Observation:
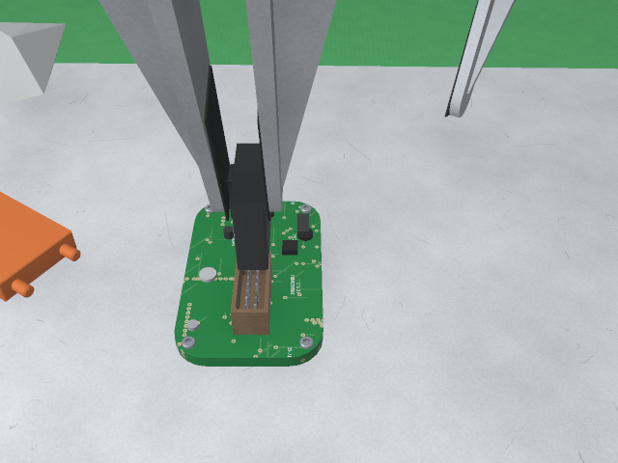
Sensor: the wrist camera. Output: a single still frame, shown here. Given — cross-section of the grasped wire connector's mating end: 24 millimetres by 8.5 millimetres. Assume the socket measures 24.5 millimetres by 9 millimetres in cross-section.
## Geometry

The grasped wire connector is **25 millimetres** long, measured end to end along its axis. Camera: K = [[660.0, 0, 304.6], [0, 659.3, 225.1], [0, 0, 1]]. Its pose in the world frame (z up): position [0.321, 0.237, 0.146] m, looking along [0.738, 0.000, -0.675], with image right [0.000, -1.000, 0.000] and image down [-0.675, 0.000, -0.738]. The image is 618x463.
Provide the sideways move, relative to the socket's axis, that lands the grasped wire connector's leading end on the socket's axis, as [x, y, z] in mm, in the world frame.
[12.0, 3.3, 0.0]
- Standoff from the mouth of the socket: 29.9 mm
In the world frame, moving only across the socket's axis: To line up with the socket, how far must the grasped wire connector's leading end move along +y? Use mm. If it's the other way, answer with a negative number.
3.3
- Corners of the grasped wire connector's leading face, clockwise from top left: (243, 212), (271, 212), (268, 270), (237, 270)
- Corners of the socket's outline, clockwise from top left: (240, 254), (267, 254), (263, 309), (235, 309)
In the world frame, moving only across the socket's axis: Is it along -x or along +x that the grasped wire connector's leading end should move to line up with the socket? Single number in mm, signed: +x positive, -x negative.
12.0
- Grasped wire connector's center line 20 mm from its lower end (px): (251, 186)
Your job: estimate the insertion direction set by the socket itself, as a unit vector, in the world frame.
[0.00, 0.00, -1.00]
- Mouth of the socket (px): (251, 280)
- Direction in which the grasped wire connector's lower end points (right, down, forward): [0.00, 0.74, 0.67]
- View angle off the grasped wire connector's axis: 46 degrees
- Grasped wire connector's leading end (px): (255, 240)
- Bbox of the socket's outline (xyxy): [235, 254, 267, 309]
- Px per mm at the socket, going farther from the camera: 2.2
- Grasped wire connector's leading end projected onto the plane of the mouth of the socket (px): (259, 308)
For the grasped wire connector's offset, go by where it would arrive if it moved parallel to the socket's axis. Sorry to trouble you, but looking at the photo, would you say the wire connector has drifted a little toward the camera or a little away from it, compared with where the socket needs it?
toward
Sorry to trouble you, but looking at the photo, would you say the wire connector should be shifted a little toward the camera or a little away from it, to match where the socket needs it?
away
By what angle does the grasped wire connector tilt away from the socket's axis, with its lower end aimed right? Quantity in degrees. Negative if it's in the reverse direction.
0
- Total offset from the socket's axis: 12.4 mm
